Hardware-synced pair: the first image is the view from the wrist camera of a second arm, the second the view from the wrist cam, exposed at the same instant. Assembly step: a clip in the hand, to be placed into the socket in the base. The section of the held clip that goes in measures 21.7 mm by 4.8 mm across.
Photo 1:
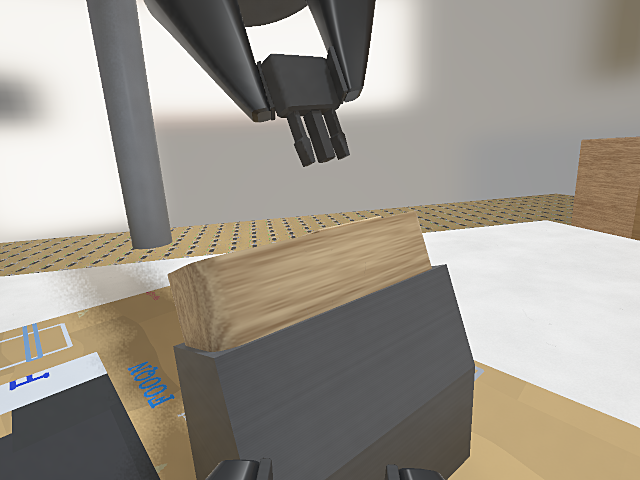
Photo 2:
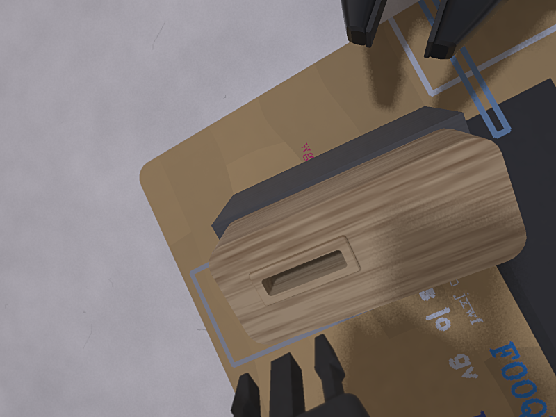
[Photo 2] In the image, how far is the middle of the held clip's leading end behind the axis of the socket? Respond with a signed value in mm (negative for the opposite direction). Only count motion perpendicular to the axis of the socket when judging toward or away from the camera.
7.6
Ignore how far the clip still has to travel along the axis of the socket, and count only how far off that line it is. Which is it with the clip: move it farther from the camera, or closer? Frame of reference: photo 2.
Move it closer to the camera, 7.6 mm.
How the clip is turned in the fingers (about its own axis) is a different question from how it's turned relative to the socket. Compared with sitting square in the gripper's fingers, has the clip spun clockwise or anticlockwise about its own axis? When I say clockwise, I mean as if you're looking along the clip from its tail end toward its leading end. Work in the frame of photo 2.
Anticlockwise
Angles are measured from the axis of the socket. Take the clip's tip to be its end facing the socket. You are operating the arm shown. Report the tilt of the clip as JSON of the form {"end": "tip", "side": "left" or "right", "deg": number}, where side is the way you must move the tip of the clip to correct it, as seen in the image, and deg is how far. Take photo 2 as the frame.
{"end": "tip", "side": "right", "deg": 4}
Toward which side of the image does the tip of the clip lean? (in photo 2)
Left
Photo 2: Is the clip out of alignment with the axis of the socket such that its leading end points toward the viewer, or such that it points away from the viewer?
Away
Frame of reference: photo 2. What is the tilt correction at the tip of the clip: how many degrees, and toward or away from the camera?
5° toward the camera
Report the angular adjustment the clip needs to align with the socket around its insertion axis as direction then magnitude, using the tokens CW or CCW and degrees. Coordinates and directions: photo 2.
CW 4
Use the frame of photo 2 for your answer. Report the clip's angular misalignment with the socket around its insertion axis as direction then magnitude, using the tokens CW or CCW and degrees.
CCW 4
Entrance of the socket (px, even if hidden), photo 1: (342, 225)
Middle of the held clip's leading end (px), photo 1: (327, 160)
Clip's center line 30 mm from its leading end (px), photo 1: (299, 77)
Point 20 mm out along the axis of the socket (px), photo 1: (326, 166)
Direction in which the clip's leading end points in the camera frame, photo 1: [0.32, 0.94, 0.07]
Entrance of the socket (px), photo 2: (303, 273)
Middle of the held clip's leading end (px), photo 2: (286, 364)
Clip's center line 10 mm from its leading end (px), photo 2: (287, 402)
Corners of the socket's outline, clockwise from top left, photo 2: (260, 280), (339, 248), (348, 266), (269, 297)
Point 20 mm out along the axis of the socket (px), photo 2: (301, 322)
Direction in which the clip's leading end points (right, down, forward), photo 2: [0.00, -0.24, 0.97]
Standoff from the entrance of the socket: 23.7 mm
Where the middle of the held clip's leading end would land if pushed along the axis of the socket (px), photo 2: (291, 298)
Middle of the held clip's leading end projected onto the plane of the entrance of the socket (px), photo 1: (345, 225)
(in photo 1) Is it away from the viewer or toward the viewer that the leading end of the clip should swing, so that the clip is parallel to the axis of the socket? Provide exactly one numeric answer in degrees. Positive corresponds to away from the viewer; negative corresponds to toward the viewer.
-6
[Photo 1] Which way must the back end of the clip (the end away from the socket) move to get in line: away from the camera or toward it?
Away from the camera
